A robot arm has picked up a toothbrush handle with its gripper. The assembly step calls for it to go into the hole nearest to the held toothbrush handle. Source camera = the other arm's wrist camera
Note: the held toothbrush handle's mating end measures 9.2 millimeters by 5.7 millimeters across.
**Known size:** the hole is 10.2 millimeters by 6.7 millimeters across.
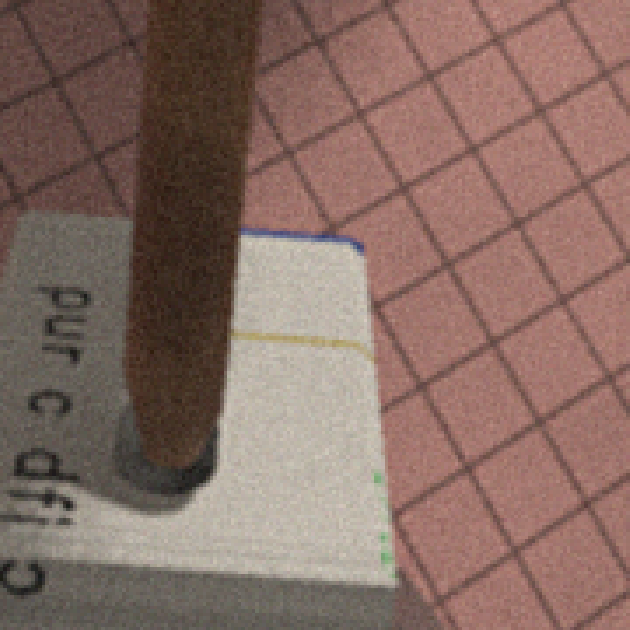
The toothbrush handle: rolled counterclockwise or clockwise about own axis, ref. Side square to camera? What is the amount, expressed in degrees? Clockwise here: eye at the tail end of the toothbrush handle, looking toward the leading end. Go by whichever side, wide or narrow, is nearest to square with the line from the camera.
Counterclockwise, 13 degrees
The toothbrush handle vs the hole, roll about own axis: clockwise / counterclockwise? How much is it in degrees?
Counterclockwise, 13 degrees
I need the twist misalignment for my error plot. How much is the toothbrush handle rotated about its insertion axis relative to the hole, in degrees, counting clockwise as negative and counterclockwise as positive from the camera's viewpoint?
13°
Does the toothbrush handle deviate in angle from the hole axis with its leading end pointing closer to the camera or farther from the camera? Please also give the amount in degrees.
0 degrees
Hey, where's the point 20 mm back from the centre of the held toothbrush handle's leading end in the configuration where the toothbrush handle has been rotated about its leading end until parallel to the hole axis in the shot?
(192, 154)
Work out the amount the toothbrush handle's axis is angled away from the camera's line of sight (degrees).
52 degrees
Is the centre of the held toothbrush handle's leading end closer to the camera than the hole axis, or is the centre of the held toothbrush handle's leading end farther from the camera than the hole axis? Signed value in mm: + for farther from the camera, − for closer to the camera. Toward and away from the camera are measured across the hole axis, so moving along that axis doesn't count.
-3.1
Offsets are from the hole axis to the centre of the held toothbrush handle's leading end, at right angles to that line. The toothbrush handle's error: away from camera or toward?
Toward the camera.
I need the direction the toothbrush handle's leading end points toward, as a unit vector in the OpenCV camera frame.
[-0.08, 0.93, 0.35]
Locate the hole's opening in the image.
(167, 441)
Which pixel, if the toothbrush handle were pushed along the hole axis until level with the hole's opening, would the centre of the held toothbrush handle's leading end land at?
(165, 473)
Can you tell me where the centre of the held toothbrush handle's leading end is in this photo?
(168, 438)
